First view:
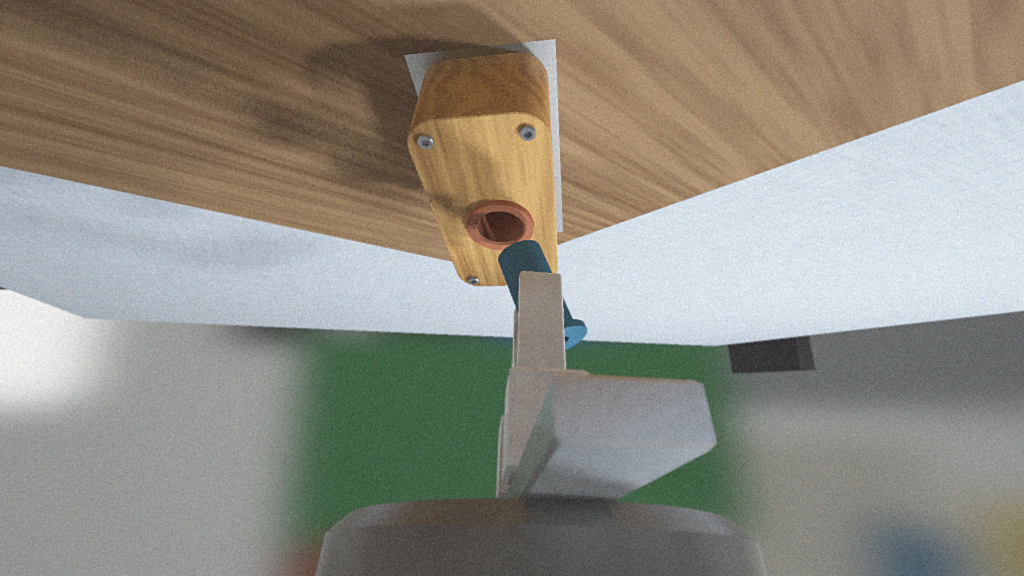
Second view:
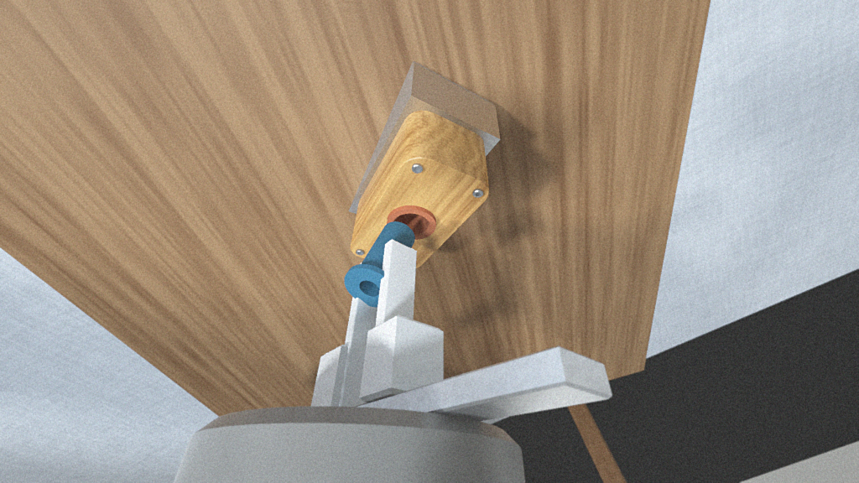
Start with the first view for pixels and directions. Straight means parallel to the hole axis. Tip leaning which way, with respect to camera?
Toward the camera.
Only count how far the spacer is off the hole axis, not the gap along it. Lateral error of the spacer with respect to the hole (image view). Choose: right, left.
Right
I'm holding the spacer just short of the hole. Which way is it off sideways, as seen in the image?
Right.
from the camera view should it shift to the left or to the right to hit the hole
to the left
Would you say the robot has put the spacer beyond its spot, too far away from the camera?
Yes
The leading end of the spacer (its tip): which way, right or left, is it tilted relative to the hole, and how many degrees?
Left, 20°
